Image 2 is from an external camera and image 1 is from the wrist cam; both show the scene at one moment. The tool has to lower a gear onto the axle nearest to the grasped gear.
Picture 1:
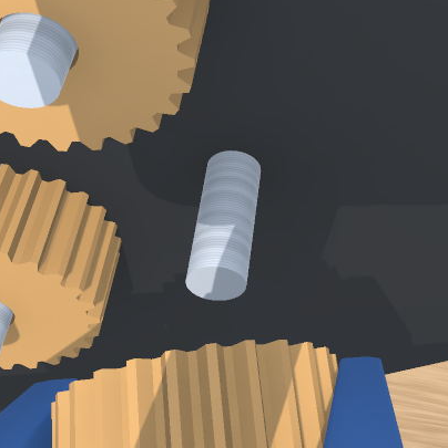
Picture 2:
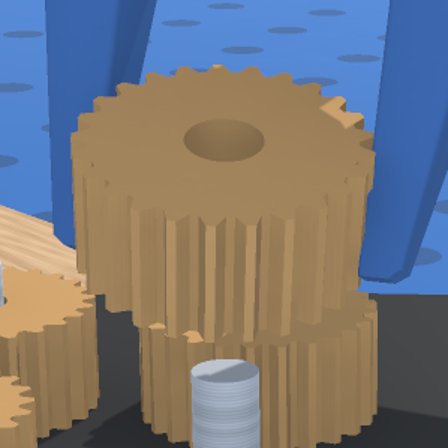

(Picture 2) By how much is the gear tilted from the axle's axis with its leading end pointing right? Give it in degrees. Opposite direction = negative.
-1.7
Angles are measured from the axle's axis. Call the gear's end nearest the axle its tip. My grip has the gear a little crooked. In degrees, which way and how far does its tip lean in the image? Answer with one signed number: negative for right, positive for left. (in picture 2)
1.7°
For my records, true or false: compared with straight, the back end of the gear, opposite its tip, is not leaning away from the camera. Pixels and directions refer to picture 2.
True
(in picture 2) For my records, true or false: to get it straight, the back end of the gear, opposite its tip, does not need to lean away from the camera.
False
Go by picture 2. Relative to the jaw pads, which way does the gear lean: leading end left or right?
Left
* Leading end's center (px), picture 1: (201,384)
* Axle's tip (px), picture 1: (216,284)
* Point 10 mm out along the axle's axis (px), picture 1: (206,343)
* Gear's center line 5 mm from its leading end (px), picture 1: (204,422)
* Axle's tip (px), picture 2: (225,370)
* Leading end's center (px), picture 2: (222,252)
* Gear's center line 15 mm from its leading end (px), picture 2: (224,153)
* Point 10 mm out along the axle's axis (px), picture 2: (223,298)
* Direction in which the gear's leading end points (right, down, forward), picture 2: [-0.07, 0.80, 0.60]
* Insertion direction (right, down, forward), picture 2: [-0.01, 0.95, 0.31]
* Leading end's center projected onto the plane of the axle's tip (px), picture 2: (224,371)
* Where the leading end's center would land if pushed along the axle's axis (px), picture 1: (216,284)
